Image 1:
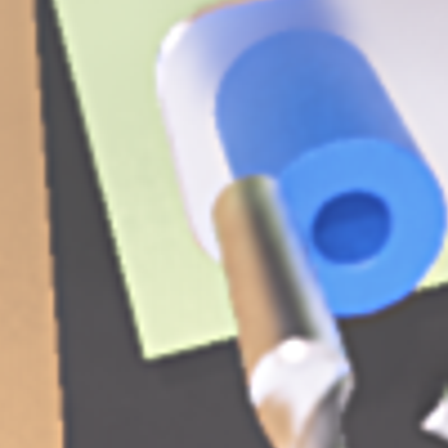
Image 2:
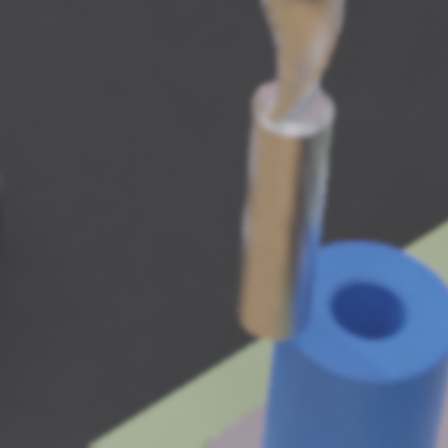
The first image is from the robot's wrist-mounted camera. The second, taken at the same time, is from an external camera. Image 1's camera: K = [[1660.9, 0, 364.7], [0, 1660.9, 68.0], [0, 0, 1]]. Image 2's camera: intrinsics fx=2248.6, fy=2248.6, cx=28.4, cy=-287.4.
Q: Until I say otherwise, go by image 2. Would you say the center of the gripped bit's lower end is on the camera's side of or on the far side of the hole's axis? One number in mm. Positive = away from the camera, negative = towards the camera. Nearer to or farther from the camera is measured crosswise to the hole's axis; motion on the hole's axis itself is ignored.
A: -4.7
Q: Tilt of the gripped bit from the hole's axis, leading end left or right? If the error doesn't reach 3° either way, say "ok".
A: ok
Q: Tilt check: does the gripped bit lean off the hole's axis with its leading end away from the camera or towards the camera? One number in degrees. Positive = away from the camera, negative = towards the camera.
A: 1
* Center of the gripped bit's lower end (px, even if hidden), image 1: [251, 208]
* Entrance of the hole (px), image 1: [353, 230]
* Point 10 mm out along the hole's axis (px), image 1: [370, 270]
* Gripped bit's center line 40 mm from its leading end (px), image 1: [303, 391]
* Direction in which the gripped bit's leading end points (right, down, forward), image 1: [-0.19, -0.38, 0.91]
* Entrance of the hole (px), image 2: [369, 307]
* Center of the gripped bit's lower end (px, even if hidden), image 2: [273, 315]
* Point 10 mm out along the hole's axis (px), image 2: [377, 256]
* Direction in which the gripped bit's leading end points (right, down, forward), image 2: [0.00, 0.83, 0.56]
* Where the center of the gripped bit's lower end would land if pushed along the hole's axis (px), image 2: [273, 317]
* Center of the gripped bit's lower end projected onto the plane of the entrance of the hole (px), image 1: [251, 207]
